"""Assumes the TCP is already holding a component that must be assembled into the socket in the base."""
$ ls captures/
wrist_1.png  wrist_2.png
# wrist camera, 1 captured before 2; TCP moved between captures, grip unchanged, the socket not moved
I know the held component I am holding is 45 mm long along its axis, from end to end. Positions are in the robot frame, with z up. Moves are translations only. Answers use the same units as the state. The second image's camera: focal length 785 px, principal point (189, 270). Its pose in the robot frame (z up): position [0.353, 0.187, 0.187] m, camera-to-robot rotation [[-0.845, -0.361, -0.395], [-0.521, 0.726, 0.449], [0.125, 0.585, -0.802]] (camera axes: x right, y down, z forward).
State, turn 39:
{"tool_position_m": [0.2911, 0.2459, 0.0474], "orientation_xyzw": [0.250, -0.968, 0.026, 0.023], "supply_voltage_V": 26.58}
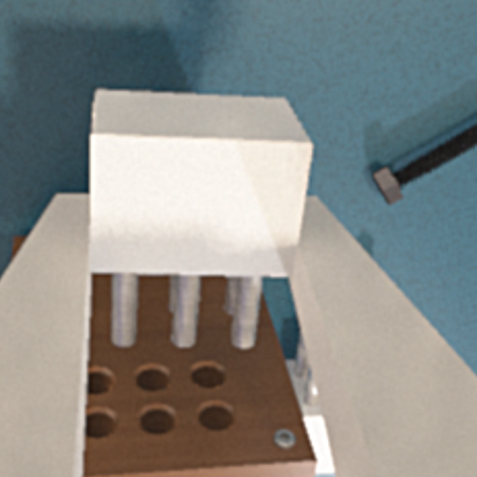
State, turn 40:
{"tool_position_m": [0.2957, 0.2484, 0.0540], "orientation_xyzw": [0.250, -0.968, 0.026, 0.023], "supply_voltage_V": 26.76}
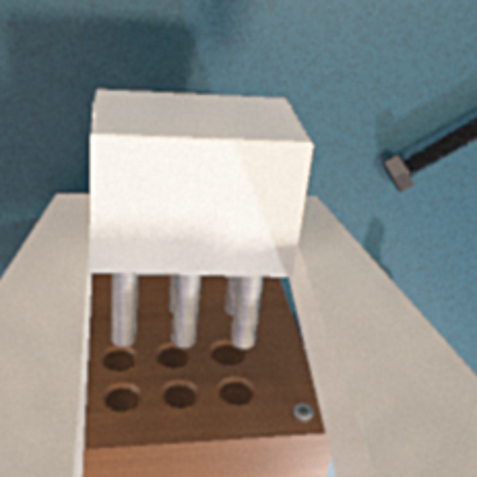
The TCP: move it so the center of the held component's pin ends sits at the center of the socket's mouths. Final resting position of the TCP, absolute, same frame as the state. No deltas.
[0.2902, 0.2598, 0.0557]
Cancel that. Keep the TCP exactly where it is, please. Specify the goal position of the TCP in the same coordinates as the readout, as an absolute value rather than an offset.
[0.2957, 0.2484, 0.0540]
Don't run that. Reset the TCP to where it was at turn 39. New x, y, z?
[0.2911, 0.2459, 0.0474]
